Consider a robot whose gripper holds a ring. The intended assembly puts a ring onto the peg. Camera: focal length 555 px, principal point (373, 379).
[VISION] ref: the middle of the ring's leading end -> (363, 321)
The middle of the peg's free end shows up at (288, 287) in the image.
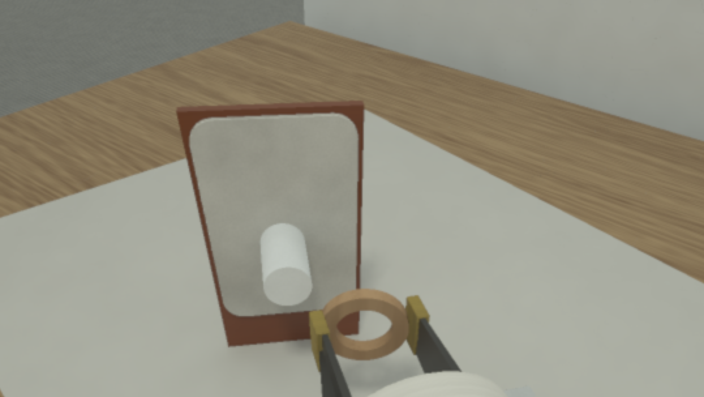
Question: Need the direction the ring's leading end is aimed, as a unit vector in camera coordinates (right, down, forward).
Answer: [-0.05, -0.78, 0.62]
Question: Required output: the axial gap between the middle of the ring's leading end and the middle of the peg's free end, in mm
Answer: 23
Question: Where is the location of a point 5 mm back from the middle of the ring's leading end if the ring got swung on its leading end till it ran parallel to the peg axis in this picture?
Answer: (365, 329)
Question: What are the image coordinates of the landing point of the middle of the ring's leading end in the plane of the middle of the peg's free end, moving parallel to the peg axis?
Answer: (355, 288)
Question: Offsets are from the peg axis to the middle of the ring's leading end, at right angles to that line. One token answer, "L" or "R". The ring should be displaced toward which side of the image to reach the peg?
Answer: L
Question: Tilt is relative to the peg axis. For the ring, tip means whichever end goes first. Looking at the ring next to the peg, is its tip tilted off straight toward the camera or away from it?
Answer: Its tip is tilted off toward the camera.
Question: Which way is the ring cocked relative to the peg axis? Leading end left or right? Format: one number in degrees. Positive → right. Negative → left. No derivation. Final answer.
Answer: +8
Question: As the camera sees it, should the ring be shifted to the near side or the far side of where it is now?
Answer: the near side
